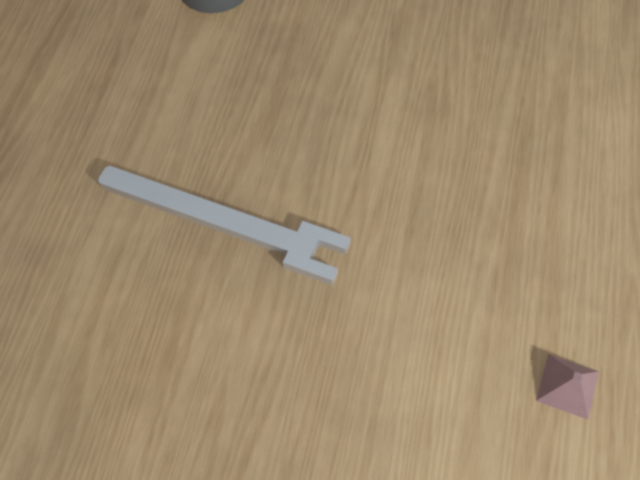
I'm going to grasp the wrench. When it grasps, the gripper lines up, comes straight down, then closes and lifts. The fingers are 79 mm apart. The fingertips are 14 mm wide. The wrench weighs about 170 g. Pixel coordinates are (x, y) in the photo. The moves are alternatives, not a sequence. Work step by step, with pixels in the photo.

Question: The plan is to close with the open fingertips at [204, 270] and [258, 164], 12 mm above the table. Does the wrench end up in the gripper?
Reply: Way in: clear.
Between the pads: nothing. They close 4 mm short of it.
Answer: No.

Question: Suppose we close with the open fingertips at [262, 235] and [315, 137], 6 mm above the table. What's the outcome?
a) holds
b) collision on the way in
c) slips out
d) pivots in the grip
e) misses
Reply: Way in: a finger hits the wrench at [270, 236].
Answer: b

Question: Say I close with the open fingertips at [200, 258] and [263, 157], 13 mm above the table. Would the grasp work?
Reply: Way in: clear.
Between the pads: nothing. They close 5 mm short of it.
Answer: No.
